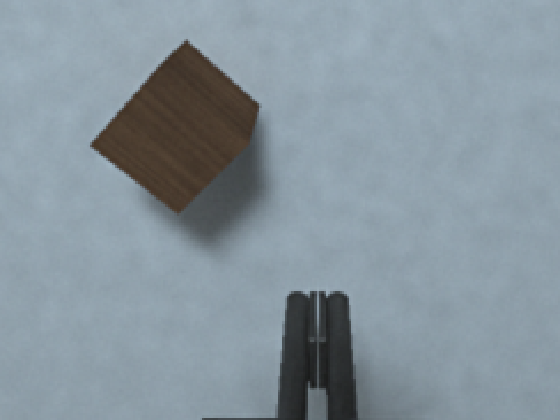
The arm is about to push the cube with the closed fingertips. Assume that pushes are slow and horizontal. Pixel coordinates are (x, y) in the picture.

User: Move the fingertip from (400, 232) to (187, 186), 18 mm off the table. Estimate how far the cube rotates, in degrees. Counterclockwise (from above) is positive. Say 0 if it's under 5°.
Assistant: -31
